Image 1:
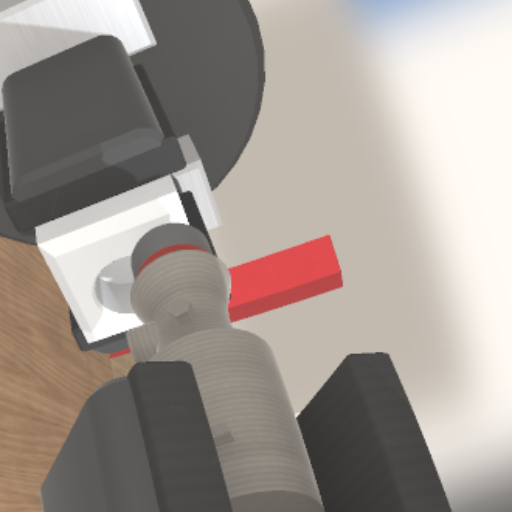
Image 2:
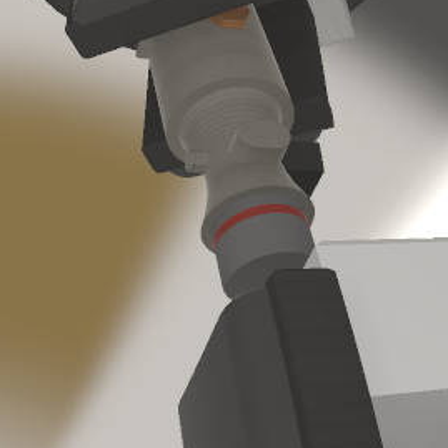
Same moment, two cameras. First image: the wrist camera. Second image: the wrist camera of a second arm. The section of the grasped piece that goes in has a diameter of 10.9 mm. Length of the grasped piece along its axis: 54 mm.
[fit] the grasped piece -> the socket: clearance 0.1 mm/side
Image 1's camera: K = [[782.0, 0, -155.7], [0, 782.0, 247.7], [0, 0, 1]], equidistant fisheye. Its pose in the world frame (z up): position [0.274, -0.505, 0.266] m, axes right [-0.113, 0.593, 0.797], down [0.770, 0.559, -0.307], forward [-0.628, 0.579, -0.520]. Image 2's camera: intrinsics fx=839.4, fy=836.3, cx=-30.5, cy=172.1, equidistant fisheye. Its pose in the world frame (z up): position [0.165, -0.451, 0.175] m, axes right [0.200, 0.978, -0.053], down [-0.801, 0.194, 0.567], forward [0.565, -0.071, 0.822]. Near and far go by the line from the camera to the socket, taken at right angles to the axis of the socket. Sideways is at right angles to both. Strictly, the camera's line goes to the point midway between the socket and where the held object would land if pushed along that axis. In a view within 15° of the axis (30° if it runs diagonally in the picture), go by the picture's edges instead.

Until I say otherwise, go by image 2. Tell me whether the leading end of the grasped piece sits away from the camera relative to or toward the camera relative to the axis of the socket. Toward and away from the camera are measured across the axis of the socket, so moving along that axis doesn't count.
Away

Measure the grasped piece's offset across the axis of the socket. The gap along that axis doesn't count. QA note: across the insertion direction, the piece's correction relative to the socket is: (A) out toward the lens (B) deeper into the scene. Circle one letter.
A
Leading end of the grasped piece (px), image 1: [169, 254]
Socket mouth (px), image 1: [132, 287]
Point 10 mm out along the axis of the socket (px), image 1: [142, 334]
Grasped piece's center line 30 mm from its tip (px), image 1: [219, 431]
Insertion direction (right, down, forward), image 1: [0.13, -0.61, 0.79]
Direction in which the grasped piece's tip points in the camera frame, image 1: [0.13, -0.61, 0.79]
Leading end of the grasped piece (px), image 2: [272, 280]
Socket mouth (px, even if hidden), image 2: [387, 290]
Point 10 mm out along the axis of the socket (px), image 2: [360, 211]
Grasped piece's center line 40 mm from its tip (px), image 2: [203, 37]
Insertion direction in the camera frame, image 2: [0.00, 0.75, -0.66]
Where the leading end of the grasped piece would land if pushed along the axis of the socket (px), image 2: [285, 333]
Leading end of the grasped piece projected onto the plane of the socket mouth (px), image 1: [160, 225]
